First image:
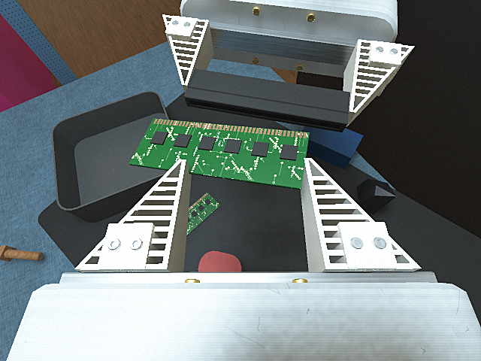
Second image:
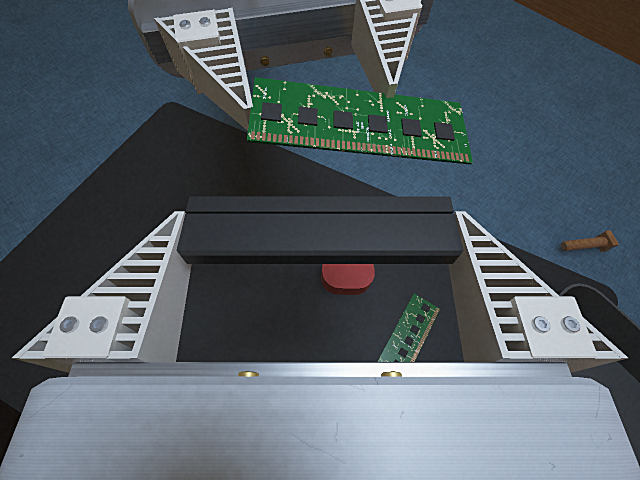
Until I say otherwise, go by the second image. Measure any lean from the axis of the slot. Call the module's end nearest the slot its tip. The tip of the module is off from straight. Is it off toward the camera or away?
away
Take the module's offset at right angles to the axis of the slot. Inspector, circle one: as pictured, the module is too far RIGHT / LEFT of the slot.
Right
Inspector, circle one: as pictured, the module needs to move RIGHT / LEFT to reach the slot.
Left
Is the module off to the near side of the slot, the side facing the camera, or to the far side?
near
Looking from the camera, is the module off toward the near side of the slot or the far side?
Near side
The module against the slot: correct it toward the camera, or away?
away
